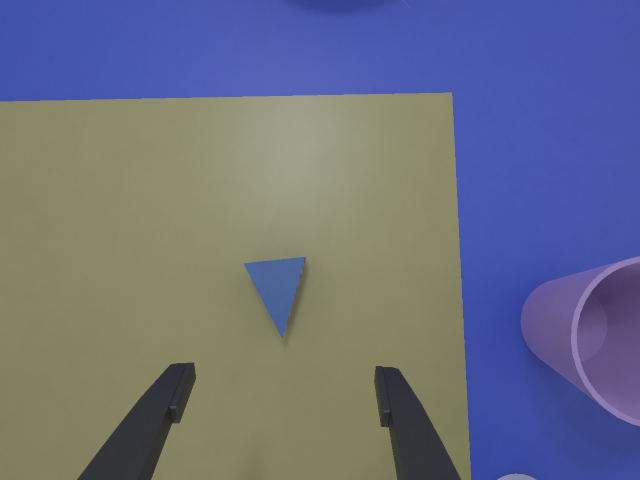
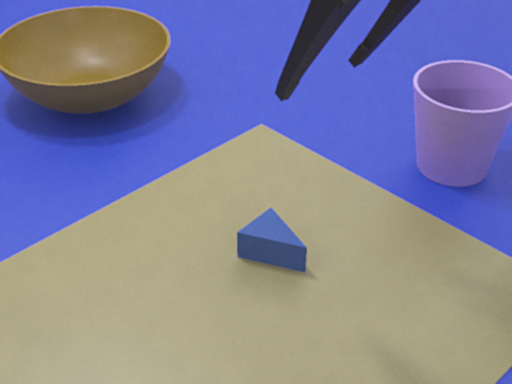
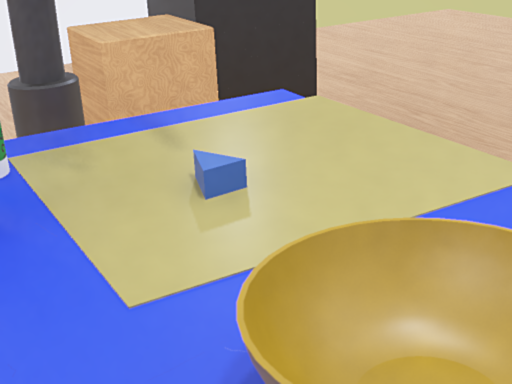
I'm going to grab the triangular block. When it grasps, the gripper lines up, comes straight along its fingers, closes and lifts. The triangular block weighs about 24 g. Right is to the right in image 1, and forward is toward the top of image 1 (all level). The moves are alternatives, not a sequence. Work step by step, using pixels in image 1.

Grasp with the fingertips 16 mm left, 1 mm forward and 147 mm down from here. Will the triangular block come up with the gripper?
Open fingertips: [233, 320] and [322, 322]
Their height above the table: 11 mm
Way in: clear.
The fingers overlap it by 17 mm from their tips.
Width at the pads: 8 mm
Once gripped, the pads press on it about 20° from head-on.
Weight: about 24 g
Center of mass: [278, 285]
The pads can hold that.
Answer: Yes

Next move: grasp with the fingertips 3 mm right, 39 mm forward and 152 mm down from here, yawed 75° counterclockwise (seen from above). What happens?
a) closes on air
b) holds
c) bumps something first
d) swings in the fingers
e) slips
Open fingertips: [292, 307] and [317, 223]
Their height above the table: 6 mm
Way in: a finger hits the triangular block at [290, 310].
Answer: c

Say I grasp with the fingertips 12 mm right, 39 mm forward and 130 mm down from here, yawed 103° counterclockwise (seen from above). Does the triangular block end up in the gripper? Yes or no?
Open fingertips: [308, 219] and [328, 311]
Their height above the table: 28 mm
Way in: clear.
Between the pads: nothing. They close 10 mm short of it.
Answer: No
